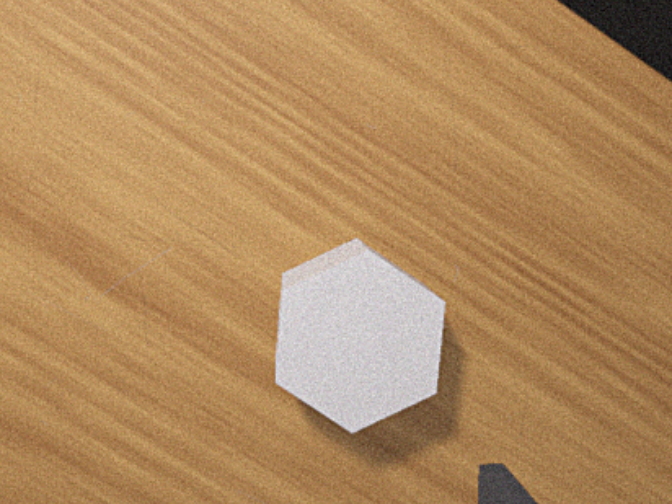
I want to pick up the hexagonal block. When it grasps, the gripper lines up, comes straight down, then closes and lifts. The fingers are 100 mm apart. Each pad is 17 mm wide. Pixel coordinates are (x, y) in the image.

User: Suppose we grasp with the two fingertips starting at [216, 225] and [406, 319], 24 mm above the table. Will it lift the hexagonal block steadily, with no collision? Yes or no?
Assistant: No
